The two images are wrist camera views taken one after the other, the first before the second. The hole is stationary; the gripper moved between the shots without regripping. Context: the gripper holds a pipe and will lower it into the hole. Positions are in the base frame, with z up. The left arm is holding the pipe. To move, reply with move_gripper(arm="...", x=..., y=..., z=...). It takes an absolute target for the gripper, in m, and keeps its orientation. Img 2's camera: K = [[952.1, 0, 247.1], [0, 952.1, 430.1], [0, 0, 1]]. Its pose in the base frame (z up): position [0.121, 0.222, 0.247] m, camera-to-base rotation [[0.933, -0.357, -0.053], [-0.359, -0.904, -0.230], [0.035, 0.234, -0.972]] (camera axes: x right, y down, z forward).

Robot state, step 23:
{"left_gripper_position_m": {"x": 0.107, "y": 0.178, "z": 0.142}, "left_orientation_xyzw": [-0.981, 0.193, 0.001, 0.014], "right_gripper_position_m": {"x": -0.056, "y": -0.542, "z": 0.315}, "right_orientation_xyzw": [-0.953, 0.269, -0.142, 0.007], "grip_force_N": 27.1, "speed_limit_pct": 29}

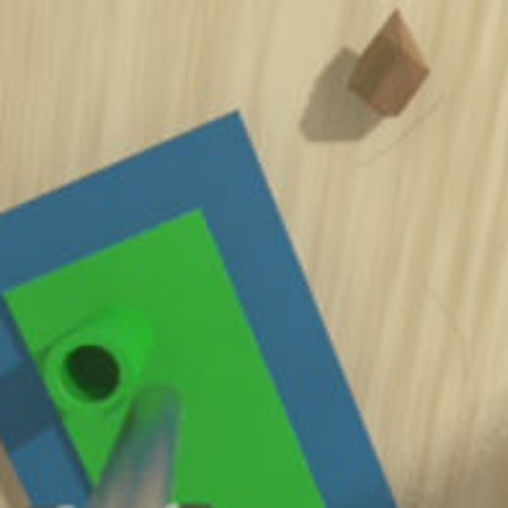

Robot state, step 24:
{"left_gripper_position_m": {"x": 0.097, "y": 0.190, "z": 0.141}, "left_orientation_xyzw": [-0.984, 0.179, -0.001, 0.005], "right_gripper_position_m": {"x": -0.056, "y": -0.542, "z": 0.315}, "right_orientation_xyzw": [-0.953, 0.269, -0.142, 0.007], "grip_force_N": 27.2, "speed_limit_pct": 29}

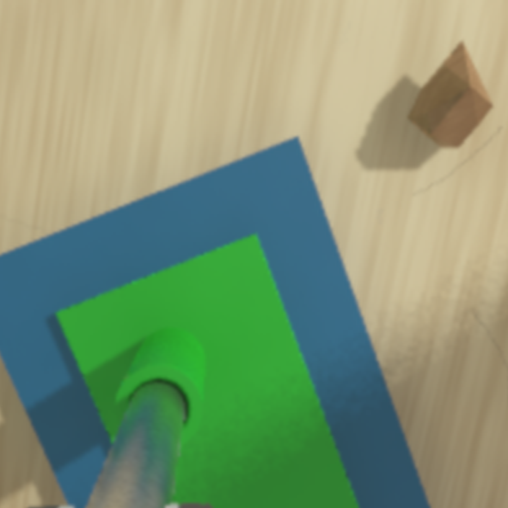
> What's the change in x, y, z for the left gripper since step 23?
{"x": -0.010, "y": 0.012, "z": -0.001}
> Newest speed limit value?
29%
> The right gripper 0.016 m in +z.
move_gripper(arm="right", x=-0.056, y=-0.542, z=0.331)
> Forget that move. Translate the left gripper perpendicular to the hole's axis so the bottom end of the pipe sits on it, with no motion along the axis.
move_gripper(arm="left", x=0.097, y=0.190, z=0.141)
